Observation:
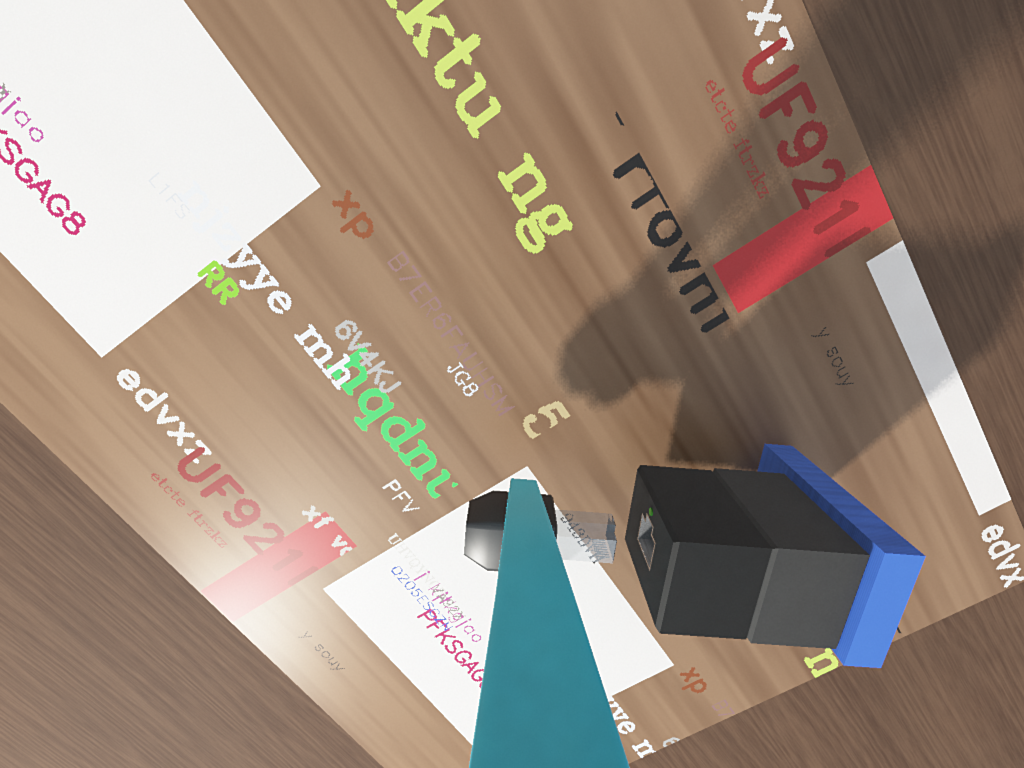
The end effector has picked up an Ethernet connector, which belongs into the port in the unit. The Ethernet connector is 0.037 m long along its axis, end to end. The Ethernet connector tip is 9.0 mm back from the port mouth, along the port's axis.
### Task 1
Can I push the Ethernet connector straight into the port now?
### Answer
Yes. It's lined up and straight, so guide it straight in.
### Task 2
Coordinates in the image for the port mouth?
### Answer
(646, 540)
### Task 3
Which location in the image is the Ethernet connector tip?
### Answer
(611, 537)
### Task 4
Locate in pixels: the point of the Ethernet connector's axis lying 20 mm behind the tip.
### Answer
(532, 532)
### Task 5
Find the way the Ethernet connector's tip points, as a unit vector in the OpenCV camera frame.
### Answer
[1.00, 0.08, 0.03]
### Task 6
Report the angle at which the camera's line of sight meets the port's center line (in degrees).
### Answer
73.2
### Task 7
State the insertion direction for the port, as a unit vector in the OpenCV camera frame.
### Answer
[1.00, 0.08, 0.03]
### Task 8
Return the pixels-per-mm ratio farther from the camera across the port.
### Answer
1.2
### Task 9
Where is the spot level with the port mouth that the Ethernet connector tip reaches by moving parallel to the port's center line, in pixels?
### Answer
(645, 540)
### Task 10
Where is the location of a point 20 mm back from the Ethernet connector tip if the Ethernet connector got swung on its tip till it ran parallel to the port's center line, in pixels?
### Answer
(532, 532)
